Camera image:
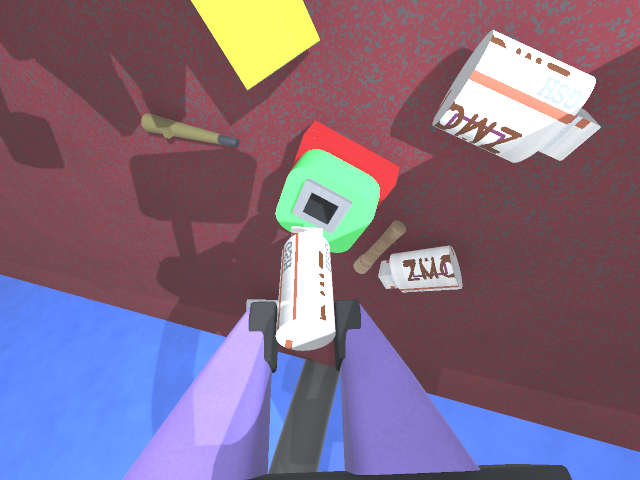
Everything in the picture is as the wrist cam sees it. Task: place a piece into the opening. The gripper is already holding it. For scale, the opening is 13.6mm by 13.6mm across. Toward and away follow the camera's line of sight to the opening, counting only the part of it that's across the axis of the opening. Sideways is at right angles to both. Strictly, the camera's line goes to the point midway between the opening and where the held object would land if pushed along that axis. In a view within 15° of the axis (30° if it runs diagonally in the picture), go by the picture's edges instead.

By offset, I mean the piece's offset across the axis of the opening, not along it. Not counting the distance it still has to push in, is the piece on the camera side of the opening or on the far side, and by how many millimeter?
On the far side, 6 mm.
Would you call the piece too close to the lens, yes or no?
No
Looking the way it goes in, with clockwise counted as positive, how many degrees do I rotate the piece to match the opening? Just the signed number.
+13
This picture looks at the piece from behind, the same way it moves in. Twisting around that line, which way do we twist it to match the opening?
Clockwise.
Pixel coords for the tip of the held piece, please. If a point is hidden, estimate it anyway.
(306, 236)
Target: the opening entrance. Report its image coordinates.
(320, 209)
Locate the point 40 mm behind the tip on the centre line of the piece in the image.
(305, 322)
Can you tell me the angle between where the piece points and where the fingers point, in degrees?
0°
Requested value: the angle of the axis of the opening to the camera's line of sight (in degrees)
43°
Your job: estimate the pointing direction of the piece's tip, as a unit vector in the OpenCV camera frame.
[-0.03, -0.77, 0.64]
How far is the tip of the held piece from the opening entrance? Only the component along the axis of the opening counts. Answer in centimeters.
1.3 cm
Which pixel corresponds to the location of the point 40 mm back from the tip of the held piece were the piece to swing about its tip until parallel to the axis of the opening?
(267, 314)
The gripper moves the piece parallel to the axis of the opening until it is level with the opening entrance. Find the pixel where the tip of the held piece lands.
(315, 217)
